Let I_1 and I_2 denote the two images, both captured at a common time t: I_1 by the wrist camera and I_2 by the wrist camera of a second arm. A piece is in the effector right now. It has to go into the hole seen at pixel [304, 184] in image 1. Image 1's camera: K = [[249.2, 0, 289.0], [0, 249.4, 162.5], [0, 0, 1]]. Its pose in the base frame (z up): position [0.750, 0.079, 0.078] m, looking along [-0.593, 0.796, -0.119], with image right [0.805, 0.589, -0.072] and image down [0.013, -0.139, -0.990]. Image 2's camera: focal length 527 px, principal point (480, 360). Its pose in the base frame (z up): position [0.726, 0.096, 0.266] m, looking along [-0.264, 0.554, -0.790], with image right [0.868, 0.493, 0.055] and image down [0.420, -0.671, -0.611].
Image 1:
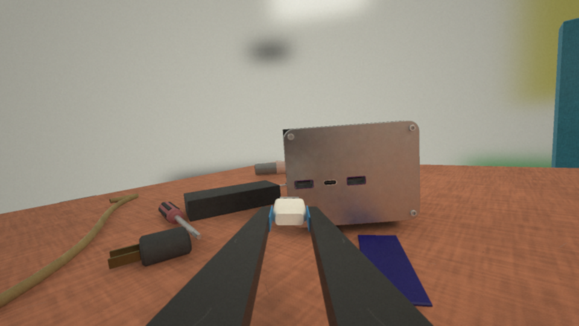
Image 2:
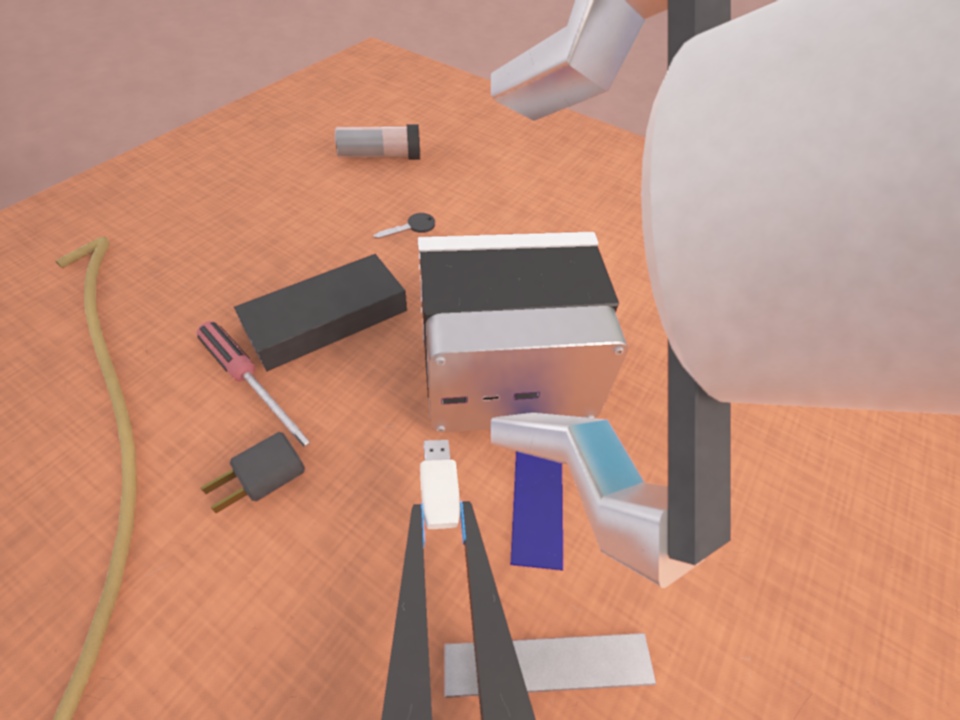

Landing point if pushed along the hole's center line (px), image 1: (289, 192)
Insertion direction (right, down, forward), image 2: [-0.11, -0.79, 0.60]
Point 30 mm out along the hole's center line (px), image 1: (306, 194)
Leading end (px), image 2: (435, 442)
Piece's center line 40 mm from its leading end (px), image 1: (289, 217)

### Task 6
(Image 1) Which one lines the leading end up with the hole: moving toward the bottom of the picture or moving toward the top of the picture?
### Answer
Up

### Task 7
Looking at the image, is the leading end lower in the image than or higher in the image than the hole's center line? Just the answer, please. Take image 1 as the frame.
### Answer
Lower
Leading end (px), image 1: (289, 200)
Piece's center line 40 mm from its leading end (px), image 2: (442, 519)
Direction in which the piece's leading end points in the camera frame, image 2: [-0.12, -0.75, 0.65]
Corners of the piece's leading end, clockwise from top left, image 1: (280, 196), (298, 196), (298, 203), (280, 203)

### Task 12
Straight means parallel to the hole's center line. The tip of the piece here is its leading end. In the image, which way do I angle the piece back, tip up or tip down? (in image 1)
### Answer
Tip up

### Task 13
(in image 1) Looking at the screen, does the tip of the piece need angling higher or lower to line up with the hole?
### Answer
Higher
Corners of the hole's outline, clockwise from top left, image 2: (442, 398), (467, 396), (466, 402), (442, 404)
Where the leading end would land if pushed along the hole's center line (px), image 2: (433, 407)
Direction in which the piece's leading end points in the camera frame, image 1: [0.00, -0.06, 1.00]

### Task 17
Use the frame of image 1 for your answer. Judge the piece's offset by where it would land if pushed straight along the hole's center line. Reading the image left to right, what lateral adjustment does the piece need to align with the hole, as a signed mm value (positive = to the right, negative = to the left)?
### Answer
+10.5 mm
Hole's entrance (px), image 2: (454, 400)
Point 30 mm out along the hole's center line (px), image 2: (460, 453)

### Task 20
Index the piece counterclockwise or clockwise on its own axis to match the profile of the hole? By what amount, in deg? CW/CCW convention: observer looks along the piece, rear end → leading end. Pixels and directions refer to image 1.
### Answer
Counterclockwise, 4°

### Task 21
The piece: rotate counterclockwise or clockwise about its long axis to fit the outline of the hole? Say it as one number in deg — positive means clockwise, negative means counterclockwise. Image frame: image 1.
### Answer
-4
